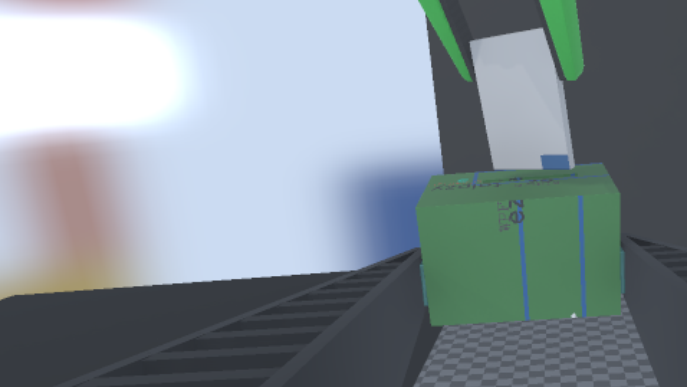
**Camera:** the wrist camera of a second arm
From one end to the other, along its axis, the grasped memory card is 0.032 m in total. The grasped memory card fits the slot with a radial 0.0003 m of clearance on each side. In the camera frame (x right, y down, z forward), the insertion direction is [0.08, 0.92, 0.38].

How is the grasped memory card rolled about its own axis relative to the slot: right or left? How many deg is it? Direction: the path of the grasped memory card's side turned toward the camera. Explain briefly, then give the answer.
Across its leading end, its midline runs from (496, 168) to (572, 168)
Matched to the slot, that would run from (485, 177) to (580, 160)
So it's rolled about 39° left
Answer: left, 39°

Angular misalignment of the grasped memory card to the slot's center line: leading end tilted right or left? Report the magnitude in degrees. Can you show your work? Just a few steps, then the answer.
Leading end at (532, 168)
30 mm back along its center line: (511, 42)
If it were straight, that would be at (525, 40)
The difference has a component of 14.0 px left
At about 4.33 px/mm, that's 14.0 / 4.33 = 3.2 mm
Its rear end leans asin(3.2 / 30) = 6° that way, so its leading end points right
Answer: right, 6°

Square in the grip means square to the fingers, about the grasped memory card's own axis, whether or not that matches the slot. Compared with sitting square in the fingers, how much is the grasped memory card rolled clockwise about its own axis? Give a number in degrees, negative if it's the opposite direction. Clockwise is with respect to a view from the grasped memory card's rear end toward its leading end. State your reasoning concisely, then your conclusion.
Across its leading end, its midline runs from (496, 168) to (572, 168)
Square in the fingers, that would run from (496, 168) to (572, 168)
So it's rolled about 0°
Answer: 0

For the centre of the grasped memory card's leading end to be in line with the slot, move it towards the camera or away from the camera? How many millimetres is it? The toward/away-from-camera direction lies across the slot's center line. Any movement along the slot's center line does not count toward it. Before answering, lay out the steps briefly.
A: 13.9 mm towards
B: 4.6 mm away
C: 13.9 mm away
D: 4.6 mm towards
Leading end at (532, 168), slot at (530, 178)
Gap along the axis ≈ 3.4 mm
Pushed straight in, it lands at (533, 182)
Its miss has a component of 4.4 px towards the camera
Scale that way ≈ 0.95 px/mm
Offset = 4.4 / 0.95 = 4.6 mm
Answer: B

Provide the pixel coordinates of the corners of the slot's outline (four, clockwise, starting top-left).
(483, 180), (577, 173), (578, 175), (482, 182)

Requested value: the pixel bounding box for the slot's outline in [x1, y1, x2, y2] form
[482, 173, 578, 182]

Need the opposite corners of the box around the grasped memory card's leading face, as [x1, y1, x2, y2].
[494, 167, 575, 170]

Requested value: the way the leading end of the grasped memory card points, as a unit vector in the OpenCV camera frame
[0.19, 0.91, 0.37]

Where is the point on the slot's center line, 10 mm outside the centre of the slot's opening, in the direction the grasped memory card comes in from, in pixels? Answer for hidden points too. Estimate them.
(528, 139)

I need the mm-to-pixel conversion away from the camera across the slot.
0.9

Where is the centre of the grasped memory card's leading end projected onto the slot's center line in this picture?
(529, 164)
